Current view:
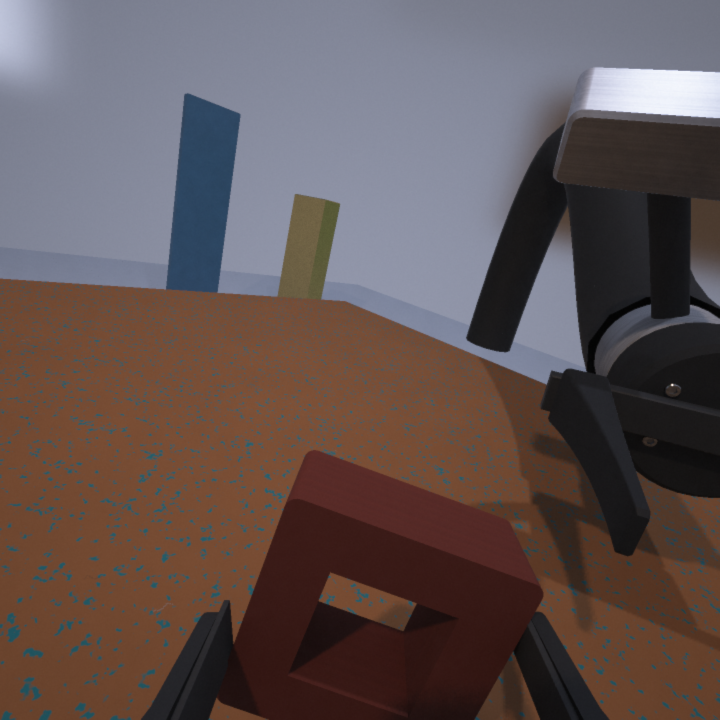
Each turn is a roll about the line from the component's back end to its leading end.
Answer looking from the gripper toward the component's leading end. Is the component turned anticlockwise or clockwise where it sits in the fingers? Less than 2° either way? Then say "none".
Clockwise
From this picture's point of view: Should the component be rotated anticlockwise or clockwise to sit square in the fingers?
Anticlockwise
